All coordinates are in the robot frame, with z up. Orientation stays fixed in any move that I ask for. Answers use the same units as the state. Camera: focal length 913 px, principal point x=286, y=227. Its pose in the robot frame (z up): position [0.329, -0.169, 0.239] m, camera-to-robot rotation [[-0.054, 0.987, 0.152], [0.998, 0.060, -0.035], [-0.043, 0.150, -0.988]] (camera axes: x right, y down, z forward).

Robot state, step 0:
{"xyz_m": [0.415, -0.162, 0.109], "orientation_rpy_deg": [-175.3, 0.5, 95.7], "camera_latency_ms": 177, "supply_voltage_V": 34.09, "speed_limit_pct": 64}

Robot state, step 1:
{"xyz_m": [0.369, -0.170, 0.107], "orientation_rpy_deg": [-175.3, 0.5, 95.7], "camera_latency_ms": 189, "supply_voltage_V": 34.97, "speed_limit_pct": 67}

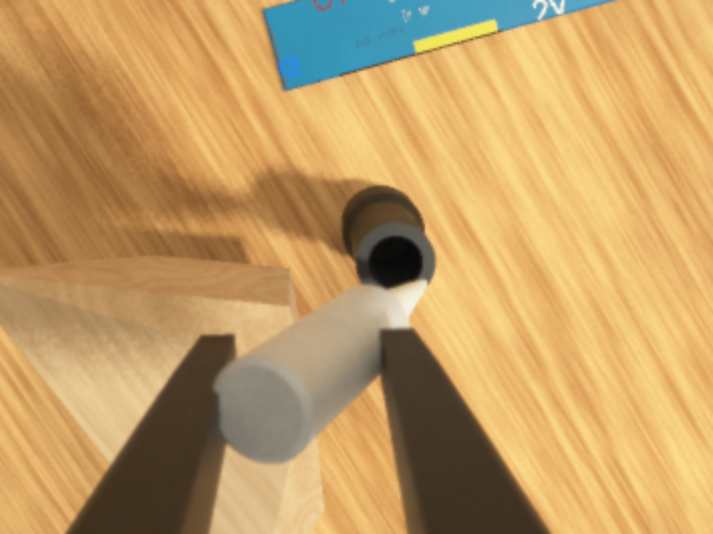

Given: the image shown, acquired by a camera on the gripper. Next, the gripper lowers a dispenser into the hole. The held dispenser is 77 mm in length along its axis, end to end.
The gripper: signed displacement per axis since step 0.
[-0.046, -0.008, -0.002]
